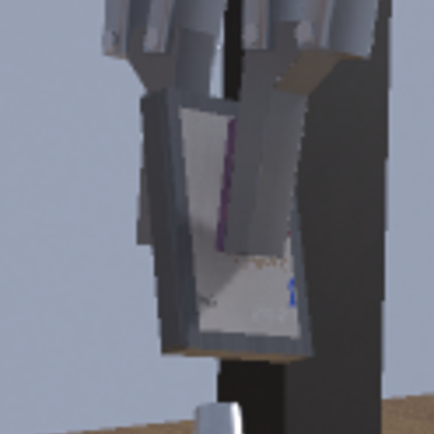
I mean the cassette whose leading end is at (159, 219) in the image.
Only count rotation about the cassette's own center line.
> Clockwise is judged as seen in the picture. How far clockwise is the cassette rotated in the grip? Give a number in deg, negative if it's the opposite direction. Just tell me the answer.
-16
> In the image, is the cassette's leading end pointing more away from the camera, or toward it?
toward
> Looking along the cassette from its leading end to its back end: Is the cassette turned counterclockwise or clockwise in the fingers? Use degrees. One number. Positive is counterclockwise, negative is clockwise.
16
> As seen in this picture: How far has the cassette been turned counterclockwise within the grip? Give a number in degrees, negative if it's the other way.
16
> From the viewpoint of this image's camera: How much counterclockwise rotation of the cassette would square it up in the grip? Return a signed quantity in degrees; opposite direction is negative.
-16
